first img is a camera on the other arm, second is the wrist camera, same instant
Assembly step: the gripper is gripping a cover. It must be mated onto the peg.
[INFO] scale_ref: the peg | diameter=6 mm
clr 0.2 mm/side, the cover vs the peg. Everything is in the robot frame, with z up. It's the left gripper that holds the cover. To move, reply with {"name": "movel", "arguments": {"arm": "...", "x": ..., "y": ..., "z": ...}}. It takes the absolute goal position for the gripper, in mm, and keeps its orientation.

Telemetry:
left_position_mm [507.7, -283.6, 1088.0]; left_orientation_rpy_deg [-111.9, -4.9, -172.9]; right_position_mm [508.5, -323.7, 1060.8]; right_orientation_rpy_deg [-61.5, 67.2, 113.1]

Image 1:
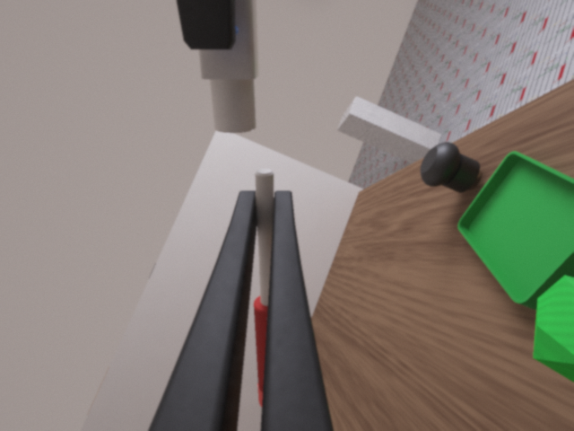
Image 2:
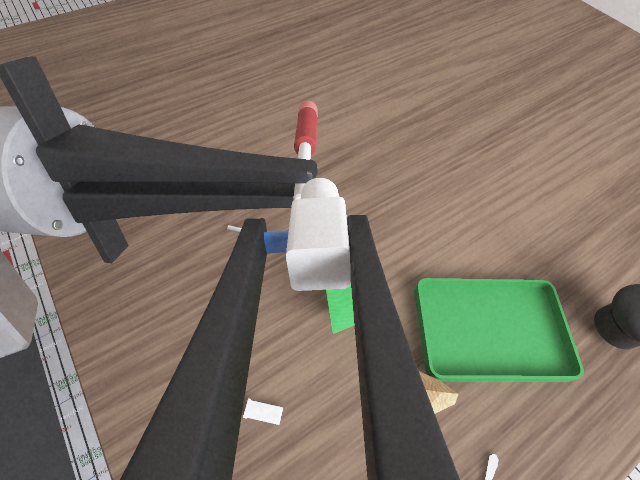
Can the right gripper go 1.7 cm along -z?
{"name": "movel", "arguments": {"arm": "right", "x": 508.5, "y": -323.7, "z": 1043.8}}
